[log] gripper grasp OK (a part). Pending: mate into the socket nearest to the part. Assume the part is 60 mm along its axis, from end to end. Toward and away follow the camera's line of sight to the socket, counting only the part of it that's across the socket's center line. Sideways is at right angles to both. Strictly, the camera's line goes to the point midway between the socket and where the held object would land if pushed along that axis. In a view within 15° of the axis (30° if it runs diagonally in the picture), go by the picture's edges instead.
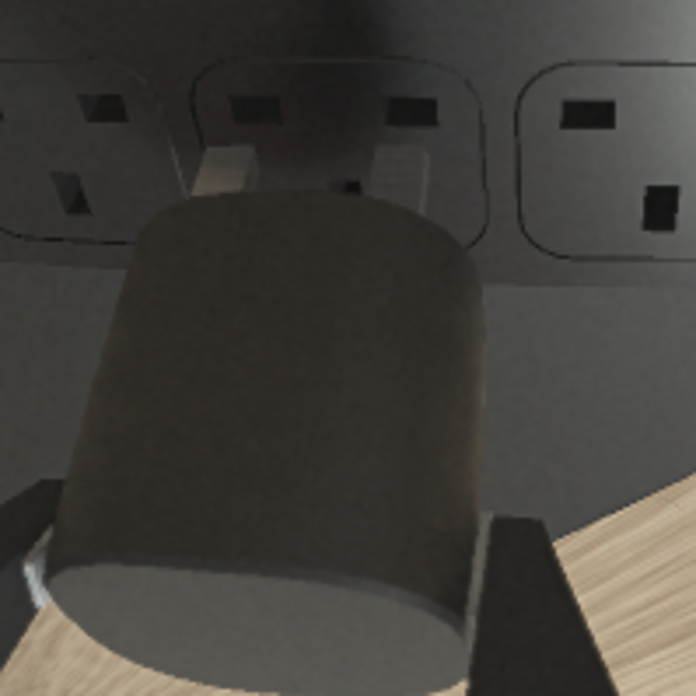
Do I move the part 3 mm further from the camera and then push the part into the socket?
Not yet. Tilt the part's tail end 4° to the left and 4° nearer to the camera, pivoting on its tip. Then make that move, and slide it straight in.

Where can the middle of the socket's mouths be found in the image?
(340, 164)

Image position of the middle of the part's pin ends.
(328, 205)

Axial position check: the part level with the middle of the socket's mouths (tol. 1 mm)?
No

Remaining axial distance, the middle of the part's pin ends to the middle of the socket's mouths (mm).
12 mm

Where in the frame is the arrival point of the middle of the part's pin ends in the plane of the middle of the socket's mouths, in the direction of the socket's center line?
(344, 149)
